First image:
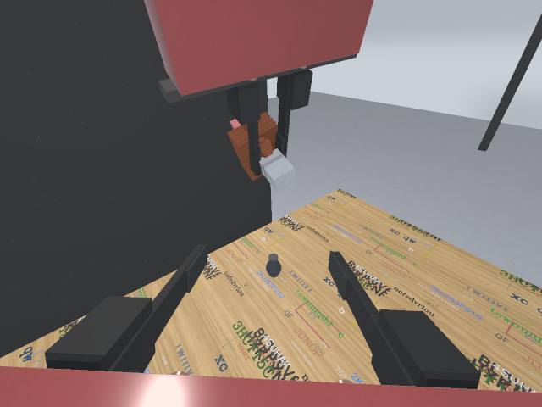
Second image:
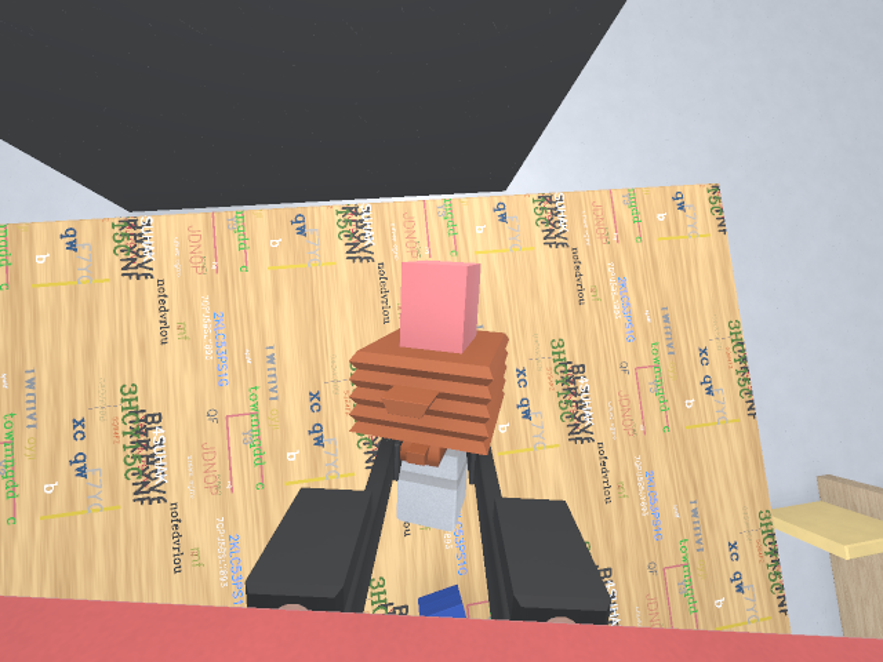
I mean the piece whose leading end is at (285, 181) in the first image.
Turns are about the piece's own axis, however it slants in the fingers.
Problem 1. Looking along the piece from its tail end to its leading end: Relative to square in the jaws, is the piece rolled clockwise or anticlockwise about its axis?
Clockwise
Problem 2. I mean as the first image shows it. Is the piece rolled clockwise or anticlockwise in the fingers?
Anticlockwise
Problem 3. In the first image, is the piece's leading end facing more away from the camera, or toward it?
Toward
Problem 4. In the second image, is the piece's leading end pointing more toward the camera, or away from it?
Away
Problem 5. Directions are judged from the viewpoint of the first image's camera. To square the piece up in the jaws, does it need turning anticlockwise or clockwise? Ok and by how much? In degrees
Clockwise, 14°
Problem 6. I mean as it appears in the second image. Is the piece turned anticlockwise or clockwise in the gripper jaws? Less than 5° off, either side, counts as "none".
Clockwise
